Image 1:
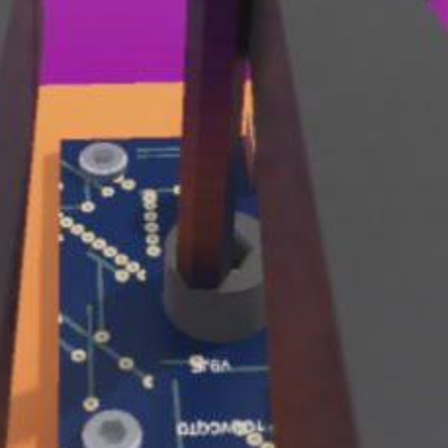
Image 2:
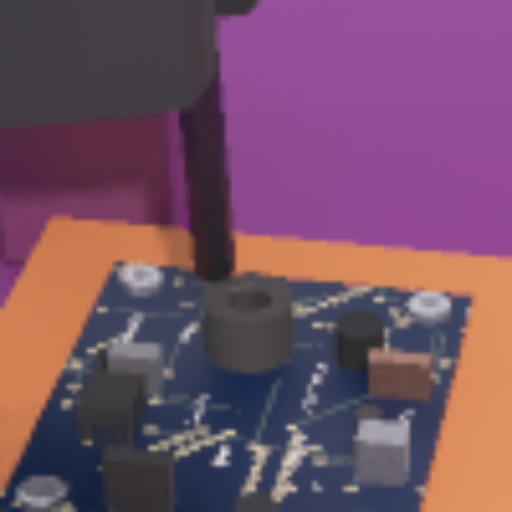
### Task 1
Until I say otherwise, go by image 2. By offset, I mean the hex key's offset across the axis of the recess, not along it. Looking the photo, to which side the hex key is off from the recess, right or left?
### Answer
Left

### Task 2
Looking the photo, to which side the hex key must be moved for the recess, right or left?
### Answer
Right

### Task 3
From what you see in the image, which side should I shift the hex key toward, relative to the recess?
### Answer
The right

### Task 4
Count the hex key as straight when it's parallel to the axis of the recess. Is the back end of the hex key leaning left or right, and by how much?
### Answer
Left, 2.2°

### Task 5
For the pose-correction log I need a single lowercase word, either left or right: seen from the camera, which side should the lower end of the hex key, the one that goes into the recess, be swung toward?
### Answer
left

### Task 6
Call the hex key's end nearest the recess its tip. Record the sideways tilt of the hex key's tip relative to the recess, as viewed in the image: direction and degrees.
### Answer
Right, 2.2°

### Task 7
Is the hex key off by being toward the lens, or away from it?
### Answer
Away from the lens, 3.6 mm.
